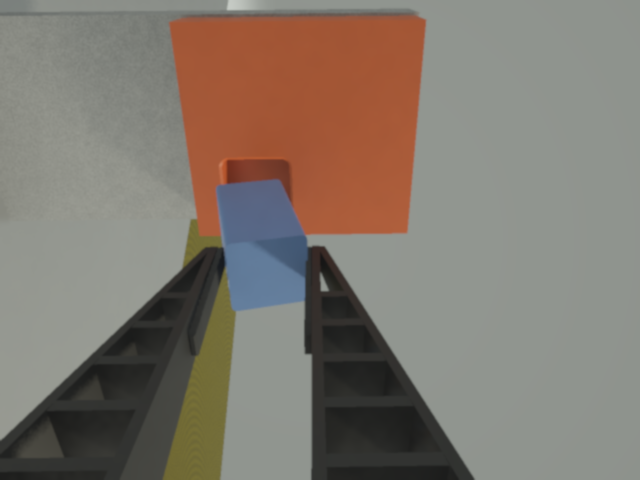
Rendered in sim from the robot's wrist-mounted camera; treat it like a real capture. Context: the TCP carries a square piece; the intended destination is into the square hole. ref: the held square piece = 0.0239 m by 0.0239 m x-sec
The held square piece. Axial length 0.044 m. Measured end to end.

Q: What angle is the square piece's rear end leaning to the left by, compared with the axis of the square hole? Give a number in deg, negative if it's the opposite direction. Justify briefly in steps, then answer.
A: Tip at (250, 211)
30 mm back along its center line: (262, 251)
If it were straight, that would be at (240, 251)
The difference has a component of 21.1 px to the right
At about 3.12 px/mm, that's 21.1 / 3.12 = 6.8 mm
Its rear end leans asin(6.8 / 30) = 13° that way, so its tip points to the left
So: -13
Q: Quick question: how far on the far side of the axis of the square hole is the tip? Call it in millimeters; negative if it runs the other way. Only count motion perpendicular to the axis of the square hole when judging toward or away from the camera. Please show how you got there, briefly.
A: Tip at (250, 211), square hole at (257, 191)
Gap along the axis ≈ 19.7 mm
Pushed straight in, it lands at (256, 191)
Its miss has a component of 0.2 px nearer to the camera
Scale that way ≈ 2.23 px/mm
Offset = 0.2 / 2.23 = 0.1 mm
So: -0.1
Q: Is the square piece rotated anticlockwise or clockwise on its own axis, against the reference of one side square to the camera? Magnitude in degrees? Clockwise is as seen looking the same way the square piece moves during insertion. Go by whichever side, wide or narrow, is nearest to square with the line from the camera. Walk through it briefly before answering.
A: Across its tip, its midline runs from (218, 214) to (282, 208)
Square to the camera, that would run from (219, 220) to (281, 203)
So it's rolled about 10° clockwise
So: 10° clockwise
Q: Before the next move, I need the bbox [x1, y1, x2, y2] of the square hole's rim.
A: [220, 159, 291, 221]
